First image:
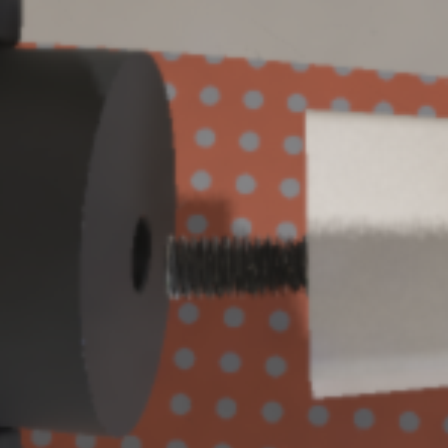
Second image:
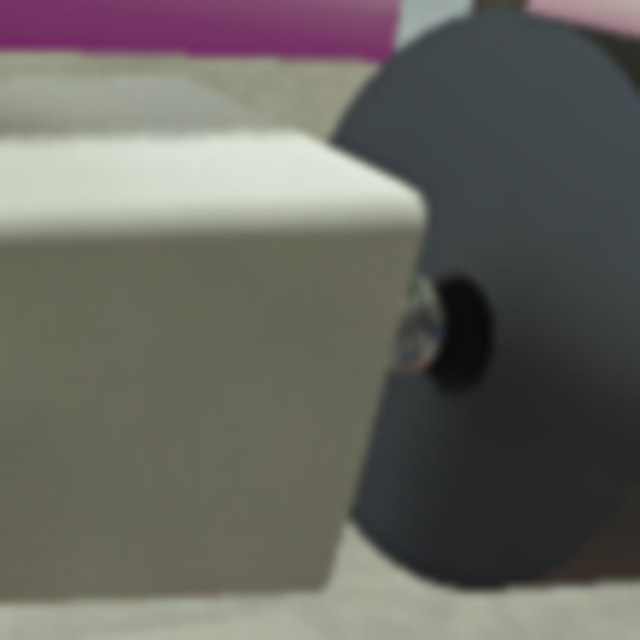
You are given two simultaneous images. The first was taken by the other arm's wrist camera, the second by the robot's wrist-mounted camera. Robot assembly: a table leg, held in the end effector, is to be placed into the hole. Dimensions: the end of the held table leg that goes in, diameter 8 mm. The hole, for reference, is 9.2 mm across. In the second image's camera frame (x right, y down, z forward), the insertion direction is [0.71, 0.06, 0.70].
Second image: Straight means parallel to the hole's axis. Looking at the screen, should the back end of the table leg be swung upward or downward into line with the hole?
upward

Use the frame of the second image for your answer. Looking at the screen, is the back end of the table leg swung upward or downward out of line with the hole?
downward

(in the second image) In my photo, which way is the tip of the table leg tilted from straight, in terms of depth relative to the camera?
Away from the camera

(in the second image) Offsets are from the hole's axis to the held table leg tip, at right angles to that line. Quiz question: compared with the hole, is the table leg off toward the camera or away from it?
Away from it

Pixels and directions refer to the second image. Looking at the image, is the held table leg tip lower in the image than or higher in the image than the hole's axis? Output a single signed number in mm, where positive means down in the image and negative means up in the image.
-0.8

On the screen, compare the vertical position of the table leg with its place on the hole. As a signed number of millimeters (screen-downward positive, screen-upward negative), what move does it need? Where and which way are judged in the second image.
+0.8 mm

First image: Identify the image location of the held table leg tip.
(169, 267)

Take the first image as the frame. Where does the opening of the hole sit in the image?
(141, 254)

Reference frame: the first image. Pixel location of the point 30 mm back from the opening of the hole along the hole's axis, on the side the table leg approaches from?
(391, 269)

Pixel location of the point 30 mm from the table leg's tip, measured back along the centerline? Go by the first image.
(420, 262)

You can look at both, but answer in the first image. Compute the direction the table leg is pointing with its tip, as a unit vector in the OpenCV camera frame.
[-1.00, 0.02, 0.01]

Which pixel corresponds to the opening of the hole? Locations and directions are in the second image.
(451, 334)

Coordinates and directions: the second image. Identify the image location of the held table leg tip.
(407, 320)

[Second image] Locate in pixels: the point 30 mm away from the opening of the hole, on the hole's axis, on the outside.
(131, 314)

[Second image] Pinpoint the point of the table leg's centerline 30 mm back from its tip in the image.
(94, 331)

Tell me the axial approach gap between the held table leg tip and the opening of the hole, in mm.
3.6 mm

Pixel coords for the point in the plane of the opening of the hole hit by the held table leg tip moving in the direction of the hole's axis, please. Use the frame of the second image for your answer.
(441, 322)

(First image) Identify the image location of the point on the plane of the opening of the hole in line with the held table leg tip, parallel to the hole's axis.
(139, 265)

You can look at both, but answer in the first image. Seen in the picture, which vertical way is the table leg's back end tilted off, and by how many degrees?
Up, 5°

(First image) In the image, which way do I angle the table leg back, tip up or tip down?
Tip up

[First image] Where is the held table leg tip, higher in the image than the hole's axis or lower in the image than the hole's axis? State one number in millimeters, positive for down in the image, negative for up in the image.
1.4

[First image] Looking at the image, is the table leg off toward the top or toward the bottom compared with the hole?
It's off toward the bottom of the image.
